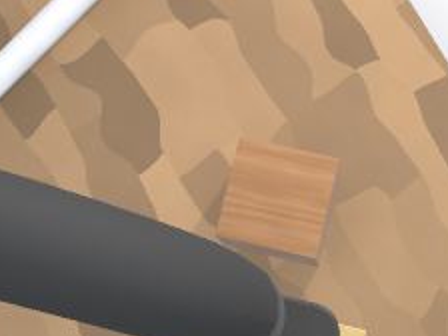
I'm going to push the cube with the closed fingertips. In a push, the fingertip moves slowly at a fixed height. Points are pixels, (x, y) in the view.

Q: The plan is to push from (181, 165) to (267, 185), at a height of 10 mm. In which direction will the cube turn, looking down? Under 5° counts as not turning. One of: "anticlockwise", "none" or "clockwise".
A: clockwise
